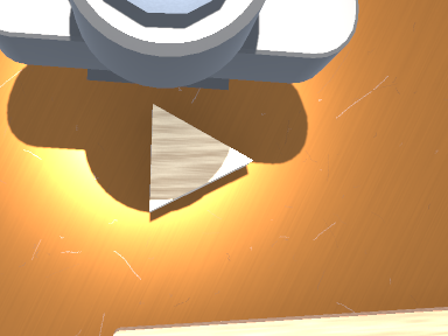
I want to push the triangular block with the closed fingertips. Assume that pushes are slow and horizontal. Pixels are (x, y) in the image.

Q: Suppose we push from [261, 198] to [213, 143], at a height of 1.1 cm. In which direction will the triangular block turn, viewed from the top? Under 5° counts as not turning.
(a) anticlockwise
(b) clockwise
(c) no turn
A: a
